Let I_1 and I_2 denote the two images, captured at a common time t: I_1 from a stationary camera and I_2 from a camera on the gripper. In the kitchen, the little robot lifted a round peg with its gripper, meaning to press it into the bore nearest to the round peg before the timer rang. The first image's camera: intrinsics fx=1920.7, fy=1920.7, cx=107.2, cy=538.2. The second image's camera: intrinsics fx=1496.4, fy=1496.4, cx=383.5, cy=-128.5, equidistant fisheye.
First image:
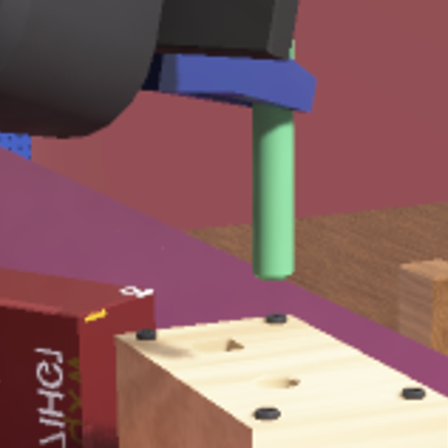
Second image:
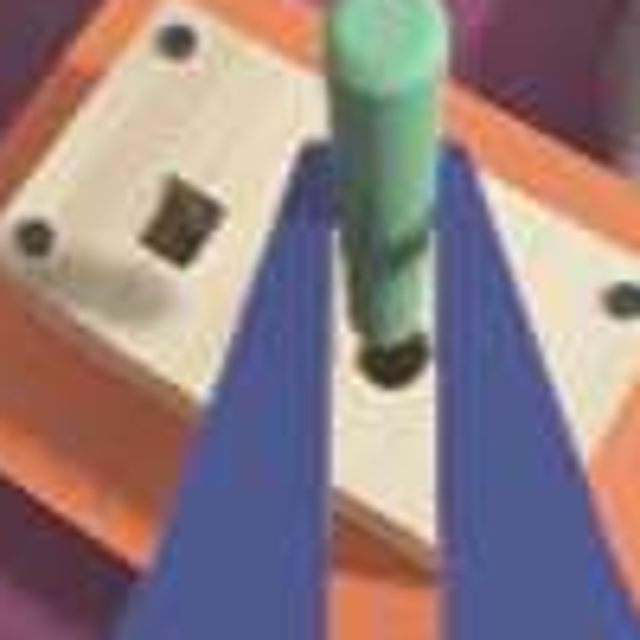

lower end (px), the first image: [272, 277]
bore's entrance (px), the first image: [276, 381]
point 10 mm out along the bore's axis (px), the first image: [276, 333]
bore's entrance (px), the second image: [389, 352]
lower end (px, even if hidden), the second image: [384, 311]
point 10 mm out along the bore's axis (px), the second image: [390, 333]
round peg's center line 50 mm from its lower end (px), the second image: [384, 155]
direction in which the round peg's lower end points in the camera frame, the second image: [0.00, 0.50, 0.86]
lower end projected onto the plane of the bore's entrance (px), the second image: [384, 353]
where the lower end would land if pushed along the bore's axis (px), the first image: [272, 381]
